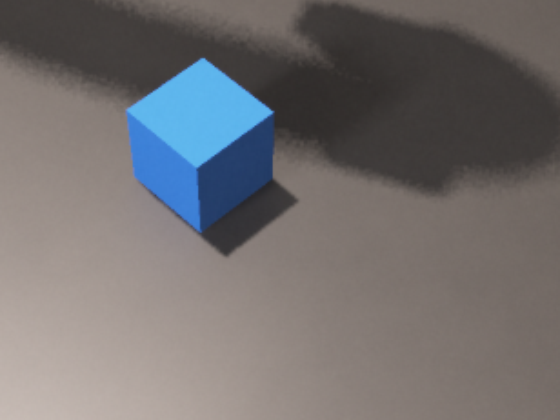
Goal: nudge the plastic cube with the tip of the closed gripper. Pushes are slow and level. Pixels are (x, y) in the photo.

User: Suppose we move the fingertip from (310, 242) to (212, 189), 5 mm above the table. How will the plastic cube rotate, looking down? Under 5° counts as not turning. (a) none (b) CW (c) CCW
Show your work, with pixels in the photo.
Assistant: In the photo, it goes mostly left.
The center of mass is at (201, 145). Projected to the push's height, it's at (203, 170).
The push's line passes below the center of mass.
Pushing left, below the center of mass, turns it clockwise.
Answer: b
